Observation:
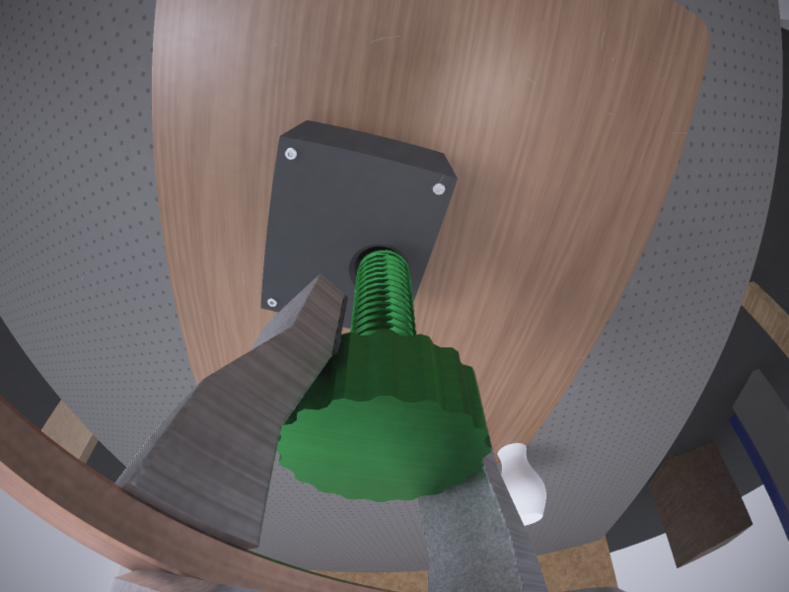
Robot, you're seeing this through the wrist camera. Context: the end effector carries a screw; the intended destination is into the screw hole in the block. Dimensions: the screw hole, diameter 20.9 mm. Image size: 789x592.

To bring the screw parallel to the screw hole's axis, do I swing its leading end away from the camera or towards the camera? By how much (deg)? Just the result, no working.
away, 1 degree
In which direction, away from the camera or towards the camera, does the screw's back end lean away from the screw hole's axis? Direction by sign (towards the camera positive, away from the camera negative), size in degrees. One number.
-1
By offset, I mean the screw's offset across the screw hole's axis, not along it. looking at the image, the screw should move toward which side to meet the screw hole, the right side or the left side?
the left side
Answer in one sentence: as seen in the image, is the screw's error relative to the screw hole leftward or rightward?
Its error is rightward.
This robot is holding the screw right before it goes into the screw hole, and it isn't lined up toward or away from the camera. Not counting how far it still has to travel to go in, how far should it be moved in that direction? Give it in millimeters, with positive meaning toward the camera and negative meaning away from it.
-5.2 mm
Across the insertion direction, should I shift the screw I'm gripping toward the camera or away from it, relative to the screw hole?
I should shift it away from the camera.
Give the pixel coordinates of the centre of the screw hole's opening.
[379, 271]
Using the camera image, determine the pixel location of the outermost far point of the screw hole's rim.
[377, 293]
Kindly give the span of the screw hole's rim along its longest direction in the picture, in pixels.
52 px
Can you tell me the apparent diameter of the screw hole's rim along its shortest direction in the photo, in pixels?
44 px
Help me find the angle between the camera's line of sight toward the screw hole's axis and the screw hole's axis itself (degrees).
31 degrees
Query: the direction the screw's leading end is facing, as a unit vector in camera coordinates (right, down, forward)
[0.00, -0.58, 0.81]
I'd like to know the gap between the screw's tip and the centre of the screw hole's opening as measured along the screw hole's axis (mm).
8.6 mm
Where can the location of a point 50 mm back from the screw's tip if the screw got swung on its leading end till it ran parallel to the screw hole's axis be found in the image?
[377, 367]
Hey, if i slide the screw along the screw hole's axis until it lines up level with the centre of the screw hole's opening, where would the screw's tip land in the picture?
[384, 260]
